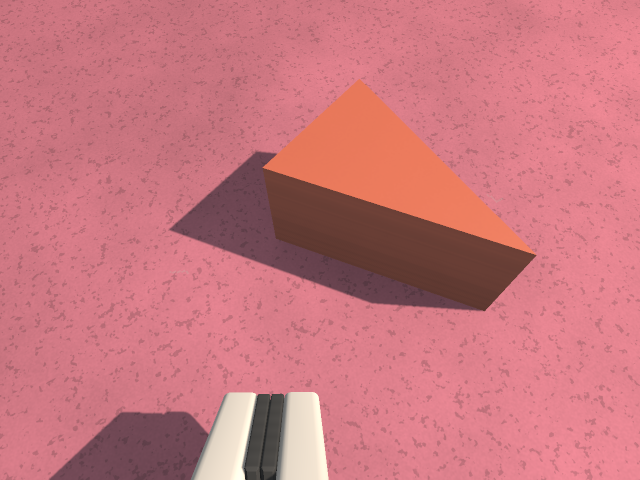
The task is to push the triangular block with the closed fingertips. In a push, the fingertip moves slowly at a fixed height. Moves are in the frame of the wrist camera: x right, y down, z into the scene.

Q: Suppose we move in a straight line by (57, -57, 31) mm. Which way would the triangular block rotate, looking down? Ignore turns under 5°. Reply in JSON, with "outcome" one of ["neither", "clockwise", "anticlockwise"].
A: {"outcome": "anticlockwise"}

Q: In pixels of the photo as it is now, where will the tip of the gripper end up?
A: (495, 164)

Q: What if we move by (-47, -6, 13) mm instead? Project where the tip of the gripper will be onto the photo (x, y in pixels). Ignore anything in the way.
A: (72, 373)

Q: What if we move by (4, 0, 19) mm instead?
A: (296, 389)
